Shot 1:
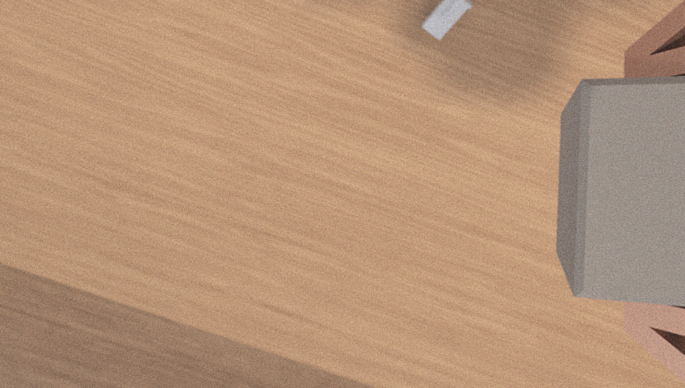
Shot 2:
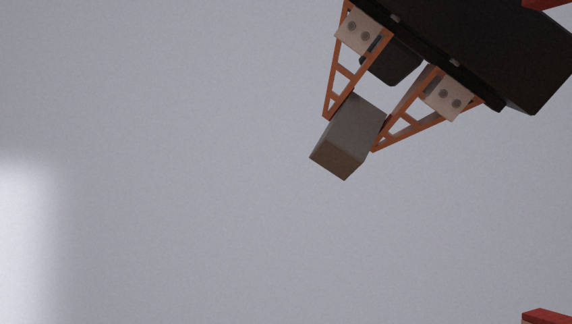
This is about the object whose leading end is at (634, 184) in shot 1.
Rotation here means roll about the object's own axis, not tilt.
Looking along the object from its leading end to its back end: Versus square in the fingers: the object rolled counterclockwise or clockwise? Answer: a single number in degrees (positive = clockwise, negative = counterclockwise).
-2
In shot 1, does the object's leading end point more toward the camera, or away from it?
away
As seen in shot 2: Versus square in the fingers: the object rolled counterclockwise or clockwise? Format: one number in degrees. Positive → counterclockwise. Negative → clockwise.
2
